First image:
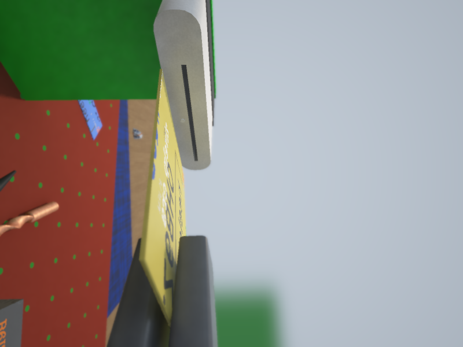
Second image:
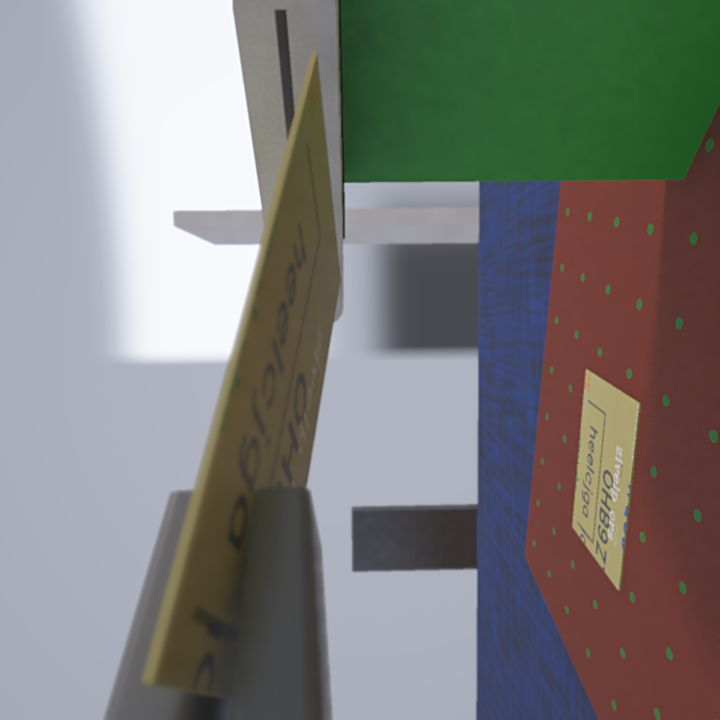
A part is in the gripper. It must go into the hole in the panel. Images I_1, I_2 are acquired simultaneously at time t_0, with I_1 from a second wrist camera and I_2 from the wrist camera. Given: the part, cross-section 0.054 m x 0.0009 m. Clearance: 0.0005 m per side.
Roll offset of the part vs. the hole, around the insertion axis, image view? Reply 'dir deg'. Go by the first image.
ccw 2
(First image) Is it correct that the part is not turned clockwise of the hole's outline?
Yes
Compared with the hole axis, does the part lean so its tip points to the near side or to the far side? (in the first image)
far side
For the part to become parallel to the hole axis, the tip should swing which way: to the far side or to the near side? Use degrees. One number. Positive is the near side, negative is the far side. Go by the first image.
11
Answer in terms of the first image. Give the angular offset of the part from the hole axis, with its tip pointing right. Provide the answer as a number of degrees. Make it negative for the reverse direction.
-5
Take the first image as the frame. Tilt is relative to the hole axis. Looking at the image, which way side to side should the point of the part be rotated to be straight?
Right
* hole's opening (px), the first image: (190, 120)
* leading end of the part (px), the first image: (173, 129)
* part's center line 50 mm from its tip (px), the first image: (173, 210)
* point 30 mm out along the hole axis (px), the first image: (185, 167)
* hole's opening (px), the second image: (294, 162)
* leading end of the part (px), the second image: (329, 187)
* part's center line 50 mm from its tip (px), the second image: (283, 420)
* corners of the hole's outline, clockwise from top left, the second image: (274, 12), (286, 12), (307, 267), (299, 267)
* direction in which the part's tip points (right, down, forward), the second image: [0.11, -0.85, 0.52]
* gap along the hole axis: 7.5 mm
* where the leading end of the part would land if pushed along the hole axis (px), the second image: (329, 166)
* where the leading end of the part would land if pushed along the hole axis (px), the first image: (175, 118)
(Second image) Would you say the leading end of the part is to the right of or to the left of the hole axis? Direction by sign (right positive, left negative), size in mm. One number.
7.2
